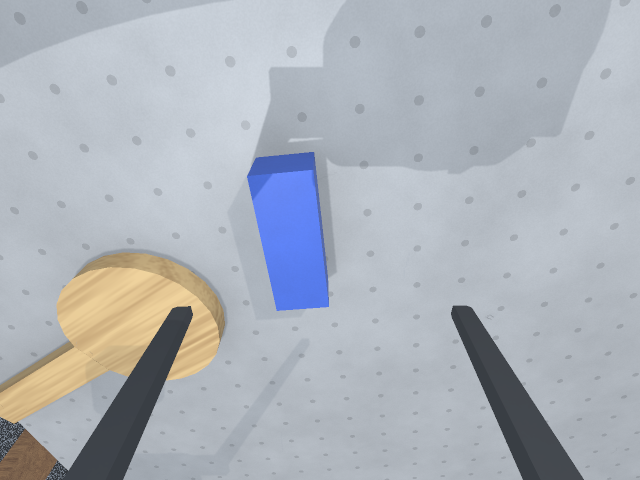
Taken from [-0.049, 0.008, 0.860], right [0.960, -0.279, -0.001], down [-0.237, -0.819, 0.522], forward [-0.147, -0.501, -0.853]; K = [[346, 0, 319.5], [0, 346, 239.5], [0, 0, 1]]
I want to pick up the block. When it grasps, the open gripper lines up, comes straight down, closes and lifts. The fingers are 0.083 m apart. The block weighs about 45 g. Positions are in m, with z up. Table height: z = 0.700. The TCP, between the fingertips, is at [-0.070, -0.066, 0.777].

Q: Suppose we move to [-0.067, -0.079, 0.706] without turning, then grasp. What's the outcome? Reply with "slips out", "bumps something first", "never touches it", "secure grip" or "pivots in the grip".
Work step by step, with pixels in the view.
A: Open fingertips: [253, 232] and [415, 231]
Their height above the table: 0.006 m
Way in: clear.
The fingers overlap it by 0.018 m from their tips.
Width at the pads: 0.027 m
Once gripped, the pads press on it head-on.
Weight: about 45 g
Center of mass: [294, 235], 0.002 m horizontally from the middle of where it's gripped
The pads can hold that.
Answer: secure grip
